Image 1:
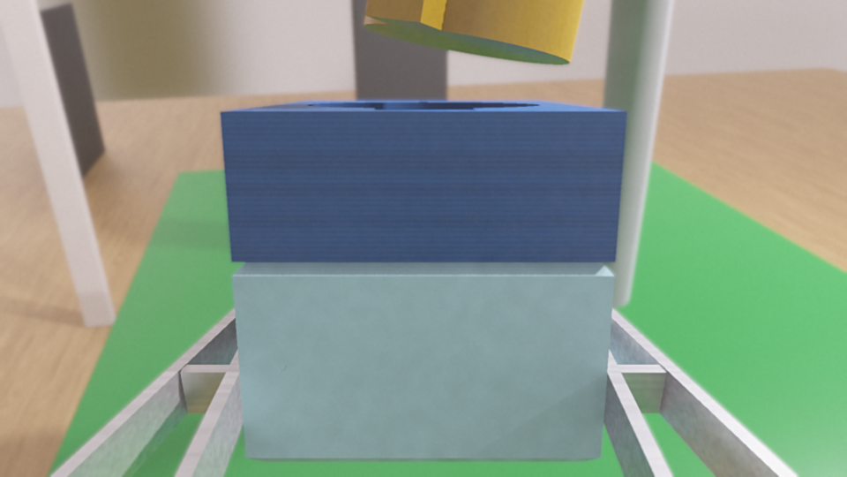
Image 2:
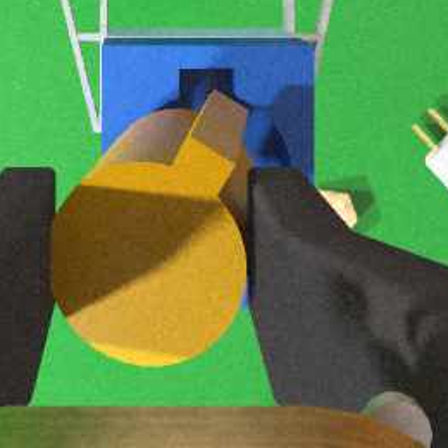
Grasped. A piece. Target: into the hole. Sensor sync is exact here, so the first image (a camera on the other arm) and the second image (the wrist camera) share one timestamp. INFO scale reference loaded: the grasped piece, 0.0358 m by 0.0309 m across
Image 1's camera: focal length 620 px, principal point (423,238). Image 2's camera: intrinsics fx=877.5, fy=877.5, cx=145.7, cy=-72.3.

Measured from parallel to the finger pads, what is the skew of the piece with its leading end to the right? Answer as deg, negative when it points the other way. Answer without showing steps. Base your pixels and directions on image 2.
9
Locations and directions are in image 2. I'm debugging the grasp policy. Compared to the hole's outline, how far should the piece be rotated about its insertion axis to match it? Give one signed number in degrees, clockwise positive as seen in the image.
-31°
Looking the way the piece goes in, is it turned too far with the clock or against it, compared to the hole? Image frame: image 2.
With it
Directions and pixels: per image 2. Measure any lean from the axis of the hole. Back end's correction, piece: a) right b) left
a
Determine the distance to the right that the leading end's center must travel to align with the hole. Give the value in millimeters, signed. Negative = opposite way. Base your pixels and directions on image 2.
6.4
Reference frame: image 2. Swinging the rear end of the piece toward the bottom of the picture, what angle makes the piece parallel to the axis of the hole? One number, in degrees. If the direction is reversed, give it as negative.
-1
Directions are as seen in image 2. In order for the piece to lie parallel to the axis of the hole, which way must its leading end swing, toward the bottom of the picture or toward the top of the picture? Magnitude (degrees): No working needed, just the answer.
Down, 1°
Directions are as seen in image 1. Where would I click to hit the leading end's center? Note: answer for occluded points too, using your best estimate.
(466,45)
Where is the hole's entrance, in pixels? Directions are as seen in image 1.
(423,104)
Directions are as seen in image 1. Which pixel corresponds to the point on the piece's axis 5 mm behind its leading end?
(472,10)
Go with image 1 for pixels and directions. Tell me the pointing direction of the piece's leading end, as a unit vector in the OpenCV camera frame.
[-0.17, 0.96, 0.22]
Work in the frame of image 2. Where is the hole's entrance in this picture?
(208,176)
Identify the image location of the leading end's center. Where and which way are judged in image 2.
(179,186)
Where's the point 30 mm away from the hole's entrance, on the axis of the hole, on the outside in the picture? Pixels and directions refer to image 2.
(222,219)
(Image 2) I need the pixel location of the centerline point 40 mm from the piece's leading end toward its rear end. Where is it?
(147,257)
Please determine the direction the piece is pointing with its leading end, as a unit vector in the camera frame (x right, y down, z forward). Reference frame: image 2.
[0.16, 0.01, 0.99]
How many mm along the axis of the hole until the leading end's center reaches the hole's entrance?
8.5 mm
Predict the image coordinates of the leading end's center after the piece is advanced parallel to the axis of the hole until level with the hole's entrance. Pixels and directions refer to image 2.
(177,175)
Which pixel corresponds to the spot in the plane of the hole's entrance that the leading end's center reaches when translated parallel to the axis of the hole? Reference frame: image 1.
(465,104)
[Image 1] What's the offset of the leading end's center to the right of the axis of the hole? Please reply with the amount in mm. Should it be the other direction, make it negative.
6.4
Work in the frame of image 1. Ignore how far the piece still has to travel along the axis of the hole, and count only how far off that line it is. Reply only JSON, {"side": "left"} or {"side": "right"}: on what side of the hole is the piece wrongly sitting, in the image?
{"side": "right"}
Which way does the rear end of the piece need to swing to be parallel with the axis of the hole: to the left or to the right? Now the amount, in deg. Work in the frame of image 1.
Left, 10°
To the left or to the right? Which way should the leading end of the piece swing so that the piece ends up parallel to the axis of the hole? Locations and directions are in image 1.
Right
